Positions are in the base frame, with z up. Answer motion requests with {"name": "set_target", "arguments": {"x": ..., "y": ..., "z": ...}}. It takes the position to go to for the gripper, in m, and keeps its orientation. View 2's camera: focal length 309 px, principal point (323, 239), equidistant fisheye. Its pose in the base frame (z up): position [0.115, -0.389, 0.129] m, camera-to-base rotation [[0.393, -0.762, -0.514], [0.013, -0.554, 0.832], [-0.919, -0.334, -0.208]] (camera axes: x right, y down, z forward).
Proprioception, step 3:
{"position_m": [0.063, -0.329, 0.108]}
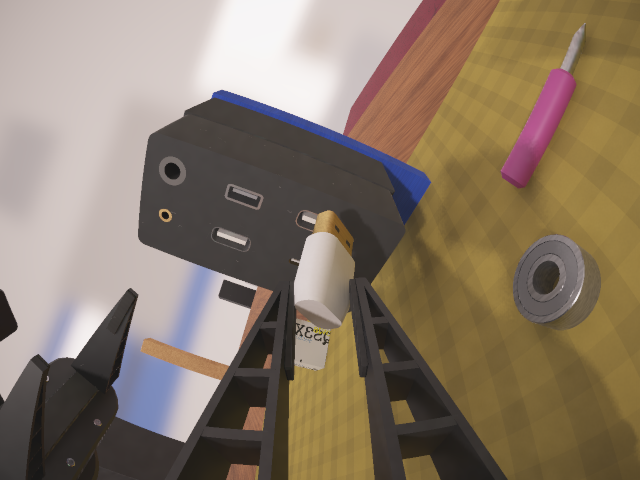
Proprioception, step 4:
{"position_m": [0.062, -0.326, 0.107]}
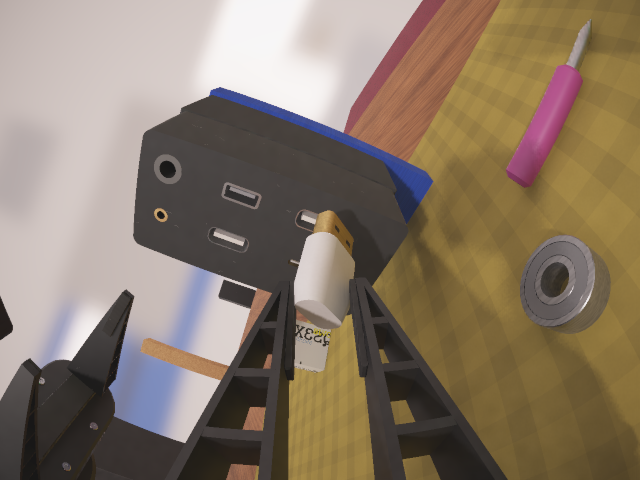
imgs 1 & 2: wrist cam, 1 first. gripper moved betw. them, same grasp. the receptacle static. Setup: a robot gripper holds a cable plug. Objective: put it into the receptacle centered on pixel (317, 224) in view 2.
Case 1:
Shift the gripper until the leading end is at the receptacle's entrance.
{"name": "set_target", "arguments": {"x": 0.055, "y": -0.314, "z": 0.111}}

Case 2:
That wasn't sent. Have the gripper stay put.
{"name": "set_target", "arguments": {"x": 0.062, "y": -0.326, "z": 0.107}}
